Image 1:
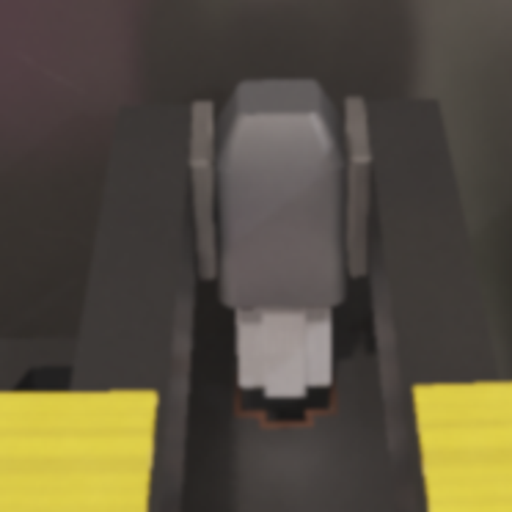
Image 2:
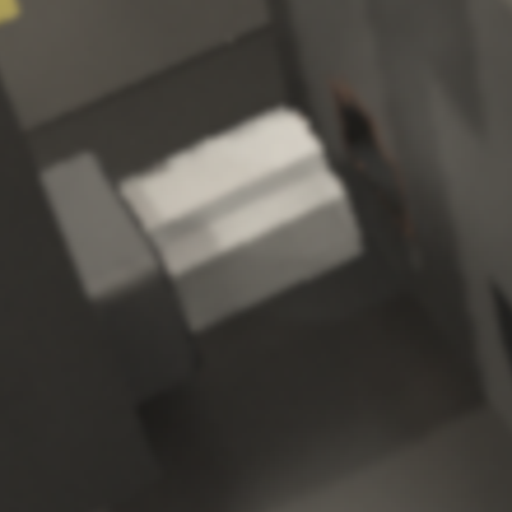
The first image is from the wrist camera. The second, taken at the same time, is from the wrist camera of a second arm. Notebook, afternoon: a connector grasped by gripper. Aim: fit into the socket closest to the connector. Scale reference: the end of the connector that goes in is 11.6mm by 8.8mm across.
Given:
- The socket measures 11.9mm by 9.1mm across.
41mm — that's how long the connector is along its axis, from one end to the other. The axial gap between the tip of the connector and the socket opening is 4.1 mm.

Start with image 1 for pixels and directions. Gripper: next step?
Tilt the connector's tail end 3° towards the camera, pivoting on its leading end. Then guide it straight in.
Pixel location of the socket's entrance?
(285, 393)
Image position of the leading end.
(284, 371)
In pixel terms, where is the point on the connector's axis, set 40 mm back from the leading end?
(278, 100)
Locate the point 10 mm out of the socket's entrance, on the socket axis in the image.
(284, 336)
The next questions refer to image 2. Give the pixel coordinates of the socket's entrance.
(371, 157)
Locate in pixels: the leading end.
(325, 177)
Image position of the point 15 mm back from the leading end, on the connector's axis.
(149, 259)
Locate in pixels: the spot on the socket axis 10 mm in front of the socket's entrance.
(255, 206)
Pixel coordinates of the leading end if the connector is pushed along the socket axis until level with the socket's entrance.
(371, 158)
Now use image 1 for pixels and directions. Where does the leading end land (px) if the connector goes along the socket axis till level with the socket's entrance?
(285, 393)
